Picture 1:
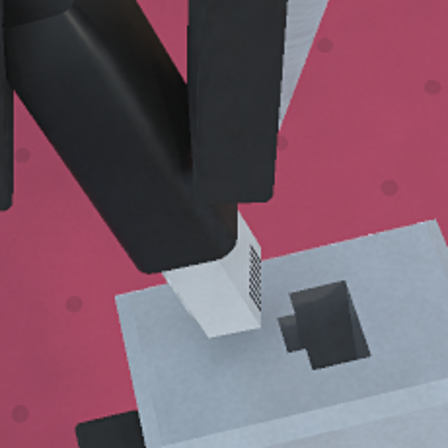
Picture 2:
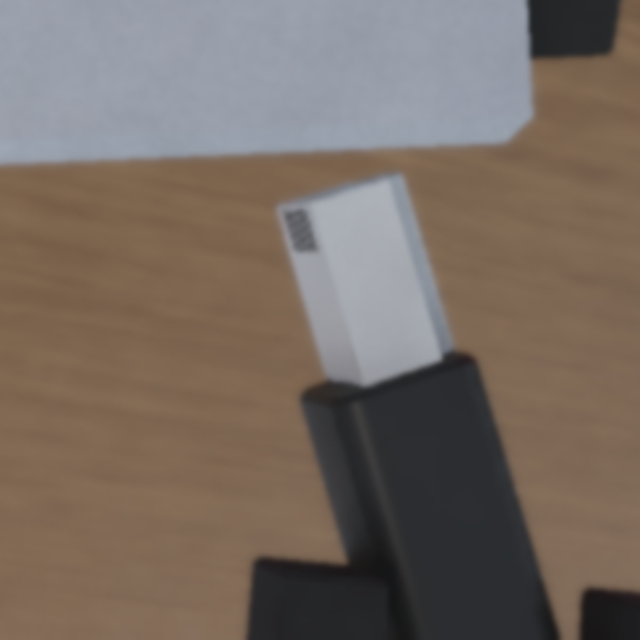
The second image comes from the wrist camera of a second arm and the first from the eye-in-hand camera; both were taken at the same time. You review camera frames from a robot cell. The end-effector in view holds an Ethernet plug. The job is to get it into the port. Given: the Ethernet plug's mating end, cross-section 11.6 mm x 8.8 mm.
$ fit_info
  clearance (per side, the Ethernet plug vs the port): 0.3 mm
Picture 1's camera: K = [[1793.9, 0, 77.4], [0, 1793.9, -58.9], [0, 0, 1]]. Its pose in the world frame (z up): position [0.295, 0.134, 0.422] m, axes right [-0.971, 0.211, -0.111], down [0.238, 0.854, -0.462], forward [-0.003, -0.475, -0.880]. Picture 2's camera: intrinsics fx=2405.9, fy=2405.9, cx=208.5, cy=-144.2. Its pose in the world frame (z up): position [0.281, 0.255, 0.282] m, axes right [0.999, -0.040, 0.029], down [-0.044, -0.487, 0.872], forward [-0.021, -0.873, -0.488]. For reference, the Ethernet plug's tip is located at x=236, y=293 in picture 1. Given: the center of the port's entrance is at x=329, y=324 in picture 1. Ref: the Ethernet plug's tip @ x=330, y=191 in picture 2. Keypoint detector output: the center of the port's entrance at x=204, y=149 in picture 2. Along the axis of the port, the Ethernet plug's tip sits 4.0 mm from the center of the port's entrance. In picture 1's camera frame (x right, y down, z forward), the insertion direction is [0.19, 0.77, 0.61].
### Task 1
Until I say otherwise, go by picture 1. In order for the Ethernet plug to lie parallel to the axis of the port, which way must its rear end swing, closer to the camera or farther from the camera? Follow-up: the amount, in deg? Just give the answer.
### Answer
2 degrees farther
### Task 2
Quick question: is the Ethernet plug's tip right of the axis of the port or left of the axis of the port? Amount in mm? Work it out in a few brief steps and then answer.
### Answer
Tip at x=236, y=293, port at x=329, y=324
Gap along the axis ≈ 4.0 mm
Pushed straight in, it lands at x=240, y=314
Its miss has a component of 85.6 px left
Scale that way ≈ 8.31 px/mm
Offset = 85.6 / 8.31 = 10.3 mm
So: 10.3 mm left
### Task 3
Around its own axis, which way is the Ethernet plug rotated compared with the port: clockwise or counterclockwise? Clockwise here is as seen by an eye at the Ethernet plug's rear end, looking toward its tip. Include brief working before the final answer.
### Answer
Across its tip, its midline runs from x=202, y=300 to x=270, y=286
Matched to the port, that would run from x=202, y=307 to x=269, y=279
So it's rolled about 14° clockwise
So: Clockwise
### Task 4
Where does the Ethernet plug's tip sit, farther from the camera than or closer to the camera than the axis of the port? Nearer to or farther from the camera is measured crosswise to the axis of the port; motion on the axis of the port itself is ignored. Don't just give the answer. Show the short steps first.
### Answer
Picture 1: tip at x=236, y=293, port at x=329, y=324
Picture 2: tip at x=330, y=191, port at x=204, y=149
Let g be the gap along the axis, d the offset away from picture 1's camera, and s the offset to the right in picture 1
s ≈ -10.3 mm
In picture 1 it looks 5.1 mm out along the axis: 0.64 g + 0.77 d + 0.03 s = 5.1
In picture 2 it looks 3.8 mm out along the axis: 1.0 g - 0.04 d = 3.8
Solving: g = 3.9 mm, d = 3.7 mm
So: Farther
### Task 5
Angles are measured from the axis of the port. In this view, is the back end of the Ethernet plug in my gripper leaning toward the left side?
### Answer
Yes
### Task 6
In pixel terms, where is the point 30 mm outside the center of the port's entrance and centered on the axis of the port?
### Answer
x=300, y=147
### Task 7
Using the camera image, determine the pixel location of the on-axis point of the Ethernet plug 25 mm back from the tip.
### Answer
x=154, y=167
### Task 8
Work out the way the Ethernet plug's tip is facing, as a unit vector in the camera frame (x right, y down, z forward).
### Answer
[0.42, 0.68, 0.60]
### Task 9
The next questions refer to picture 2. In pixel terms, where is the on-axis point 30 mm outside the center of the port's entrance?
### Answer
x=221, y=534
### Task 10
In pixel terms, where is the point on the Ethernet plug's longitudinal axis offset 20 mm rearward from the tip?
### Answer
x=402, y=433
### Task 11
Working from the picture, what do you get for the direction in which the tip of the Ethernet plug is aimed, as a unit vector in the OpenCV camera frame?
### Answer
[-0.28, -0.95, 0.10]
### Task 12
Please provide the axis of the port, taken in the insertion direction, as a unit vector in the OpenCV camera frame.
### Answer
[-0.04, -1.00, 0.08]
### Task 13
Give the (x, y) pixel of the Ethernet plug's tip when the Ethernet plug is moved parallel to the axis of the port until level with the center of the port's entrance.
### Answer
x=327, y=142
